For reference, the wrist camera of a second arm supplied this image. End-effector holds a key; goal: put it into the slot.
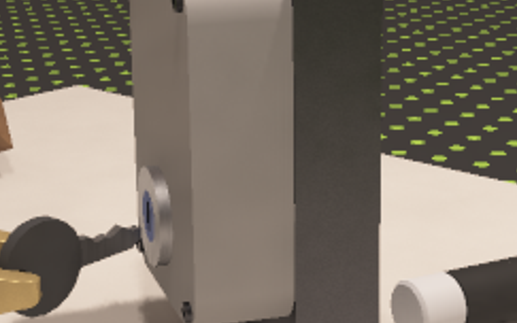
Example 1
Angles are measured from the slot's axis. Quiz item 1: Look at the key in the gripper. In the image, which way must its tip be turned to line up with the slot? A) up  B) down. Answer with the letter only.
B

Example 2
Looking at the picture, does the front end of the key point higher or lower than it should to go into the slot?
higher

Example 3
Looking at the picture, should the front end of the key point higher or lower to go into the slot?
lower

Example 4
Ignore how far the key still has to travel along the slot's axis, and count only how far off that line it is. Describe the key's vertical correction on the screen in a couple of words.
Move it up

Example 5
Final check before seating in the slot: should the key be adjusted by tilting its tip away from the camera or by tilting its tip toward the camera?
It should be adjusted by tilting its tip 30° toward the camera.

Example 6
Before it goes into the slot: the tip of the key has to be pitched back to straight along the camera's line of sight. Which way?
Toward the lens

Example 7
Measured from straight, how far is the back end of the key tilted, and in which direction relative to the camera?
30°, toward the camera
